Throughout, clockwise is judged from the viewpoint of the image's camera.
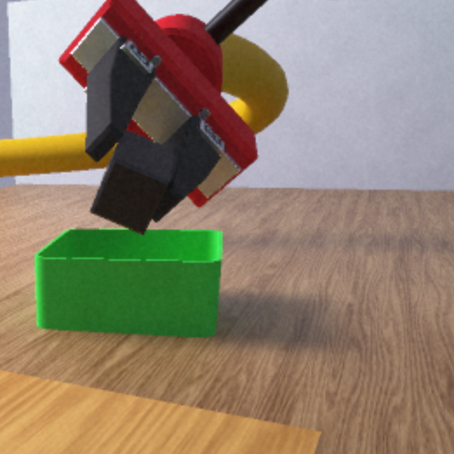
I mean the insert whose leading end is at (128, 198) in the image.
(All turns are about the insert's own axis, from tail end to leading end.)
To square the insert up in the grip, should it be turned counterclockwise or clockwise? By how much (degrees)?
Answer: 21° clockwise
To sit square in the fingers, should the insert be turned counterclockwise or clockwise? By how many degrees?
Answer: 21° clockwise
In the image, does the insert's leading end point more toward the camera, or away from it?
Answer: Toward
